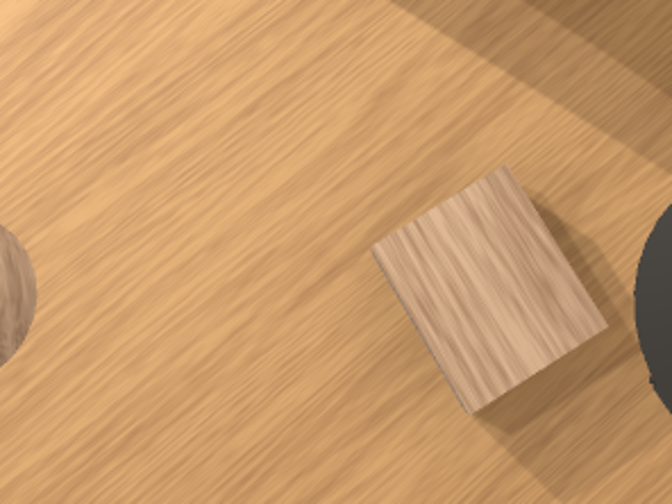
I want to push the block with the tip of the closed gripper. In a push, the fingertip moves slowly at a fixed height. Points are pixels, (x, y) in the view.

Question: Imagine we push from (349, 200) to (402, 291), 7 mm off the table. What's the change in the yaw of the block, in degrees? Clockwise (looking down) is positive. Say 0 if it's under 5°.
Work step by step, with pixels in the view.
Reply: In the view, it goes mostly down.
The center of mass is at (484, 288).
The push's line passes left of the center of mass.
Pushing down, left of the center of mass, turns it counterclockwise.
Answer: -32
